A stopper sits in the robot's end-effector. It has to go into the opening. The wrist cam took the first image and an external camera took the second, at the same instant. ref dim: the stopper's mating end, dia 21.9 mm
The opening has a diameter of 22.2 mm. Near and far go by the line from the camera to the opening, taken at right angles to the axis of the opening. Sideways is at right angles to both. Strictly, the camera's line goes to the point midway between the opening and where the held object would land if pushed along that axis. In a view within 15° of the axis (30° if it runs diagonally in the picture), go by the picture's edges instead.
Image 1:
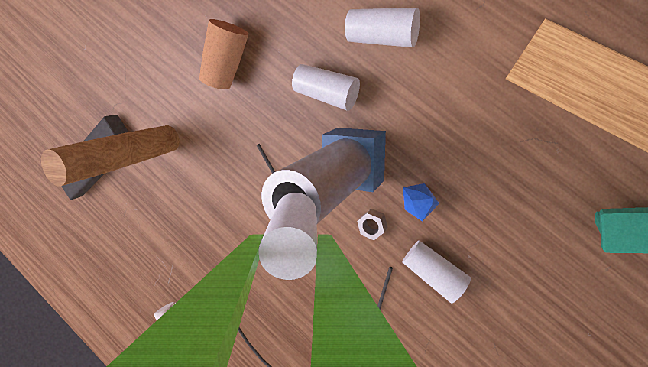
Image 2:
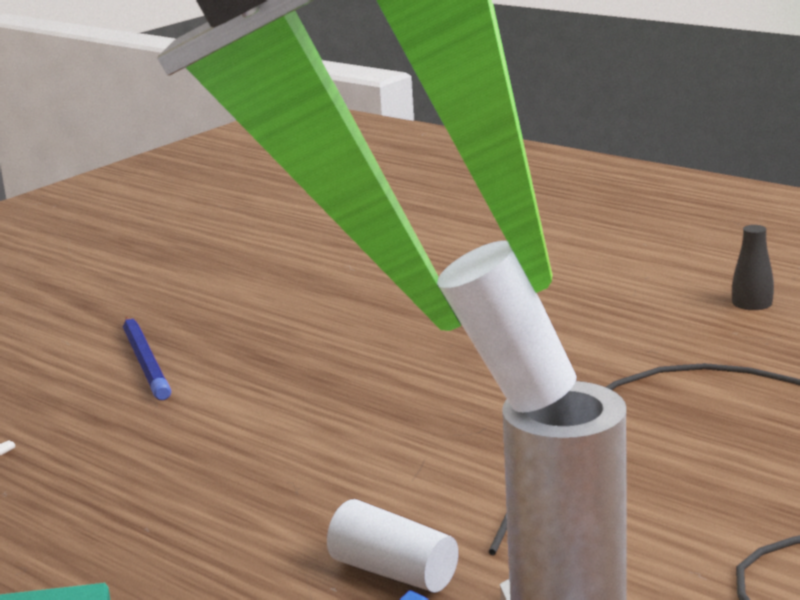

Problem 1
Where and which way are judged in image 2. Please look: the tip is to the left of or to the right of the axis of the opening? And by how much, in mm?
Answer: 5.7 mm left
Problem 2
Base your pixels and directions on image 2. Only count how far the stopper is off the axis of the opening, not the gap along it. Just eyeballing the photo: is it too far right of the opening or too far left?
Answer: It's too far left.
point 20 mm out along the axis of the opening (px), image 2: (562, 343)
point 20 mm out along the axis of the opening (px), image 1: (269, 217)
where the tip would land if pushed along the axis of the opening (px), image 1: (300, 208)
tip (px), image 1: (296, 211)
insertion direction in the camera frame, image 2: [0.06, 0.92, 0.39]
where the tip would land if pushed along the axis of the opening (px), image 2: (543, 404)
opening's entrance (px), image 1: (290, 202)
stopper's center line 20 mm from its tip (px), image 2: (512, 333)
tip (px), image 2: (543, 390)
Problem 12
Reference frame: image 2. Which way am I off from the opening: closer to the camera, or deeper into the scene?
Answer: Deeper into the scene.
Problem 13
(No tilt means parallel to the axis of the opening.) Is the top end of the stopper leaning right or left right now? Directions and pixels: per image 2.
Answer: Left
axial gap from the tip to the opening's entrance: 4.3 mm
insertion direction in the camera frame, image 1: [0.41, -0.27, 0.87]
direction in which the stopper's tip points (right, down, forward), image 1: [0.00, -0.29, 0.96]
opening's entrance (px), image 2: (564, 408)
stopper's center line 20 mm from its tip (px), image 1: (292, 228)
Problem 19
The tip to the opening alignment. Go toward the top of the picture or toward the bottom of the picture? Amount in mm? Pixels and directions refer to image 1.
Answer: 5.4 mm up
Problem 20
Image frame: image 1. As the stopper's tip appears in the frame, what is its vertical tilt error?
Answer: Tip tilted up
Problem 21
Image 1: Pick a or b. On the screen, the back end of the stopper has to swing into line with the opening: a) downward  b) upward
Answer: b
